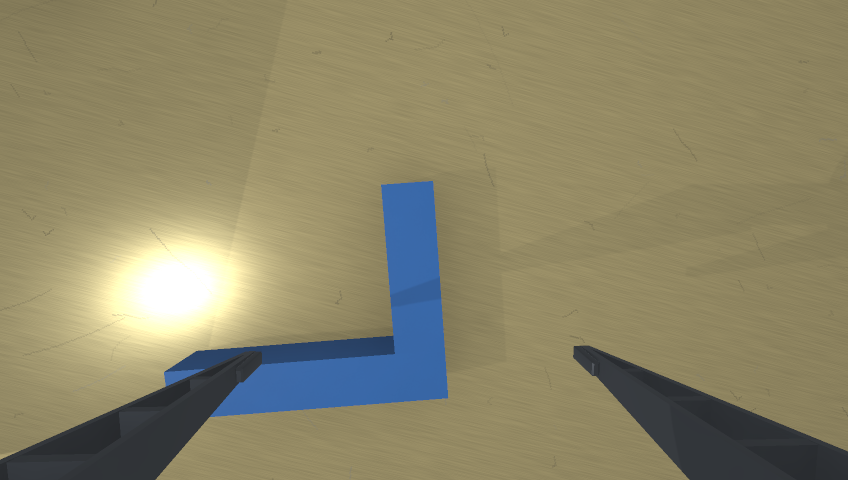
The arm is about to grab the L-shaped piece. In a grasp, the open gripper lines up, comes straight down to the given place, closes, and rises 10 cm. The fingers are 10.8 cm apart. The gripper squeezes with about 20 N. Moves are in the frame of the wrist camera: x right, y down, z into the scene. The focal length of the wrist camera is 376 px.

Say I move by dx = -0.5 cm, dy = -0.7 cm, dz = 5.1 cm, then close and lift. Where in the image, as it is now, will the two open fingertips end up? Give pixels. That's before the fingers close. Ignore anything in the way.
[296, 309] and [520, 305]

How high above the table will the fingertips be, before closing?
0.9 cm

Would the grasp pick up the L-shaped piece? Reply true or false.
true
